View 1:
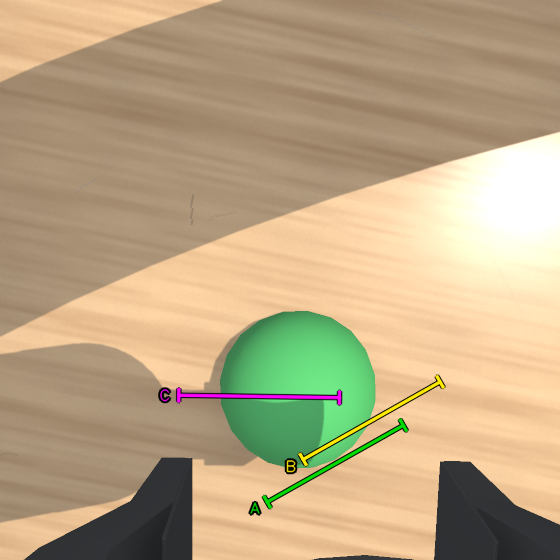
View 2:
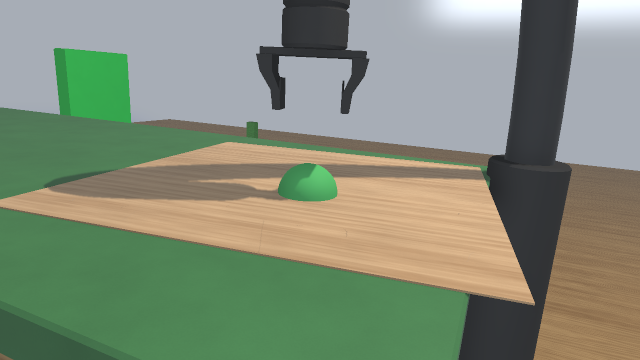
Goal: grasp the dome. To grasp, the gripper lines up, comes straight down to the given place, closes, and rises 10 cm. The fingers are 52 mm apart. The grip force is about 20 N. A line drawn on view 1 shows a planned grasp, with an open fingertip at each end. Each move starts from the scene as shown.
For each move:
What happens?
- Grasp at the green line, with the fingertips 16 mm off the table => It slips out of the fingers as they lift.
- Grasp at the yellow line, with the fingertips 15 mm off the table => A finger hits the dome on the way in.
